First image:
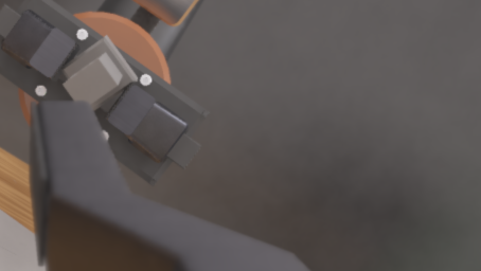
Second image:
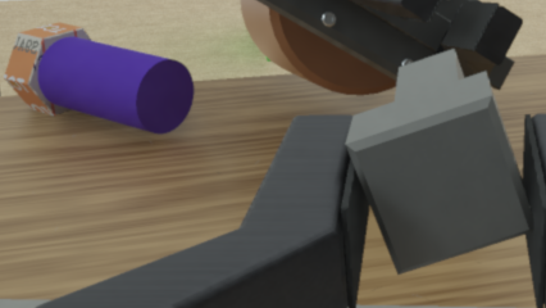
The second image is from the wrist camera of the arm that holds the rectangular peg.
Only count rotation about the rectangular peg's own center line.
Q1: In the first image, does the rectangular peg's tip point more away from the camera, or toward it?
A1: Toward
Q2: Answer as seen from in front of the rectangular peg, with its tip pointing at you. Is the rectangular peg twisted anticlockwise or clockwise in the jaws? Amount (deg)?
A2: 18 degrees clockwise
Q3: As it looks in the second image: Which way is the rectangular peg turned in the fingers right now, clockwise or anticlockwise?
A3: Anticlockwise
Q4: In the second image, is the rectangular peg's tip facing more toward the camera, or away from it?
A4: Away
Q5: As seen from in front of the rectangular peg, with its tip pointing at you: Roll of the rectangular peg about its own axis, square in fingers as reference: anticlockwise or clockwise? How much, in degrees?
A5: 18 degrees clockwise
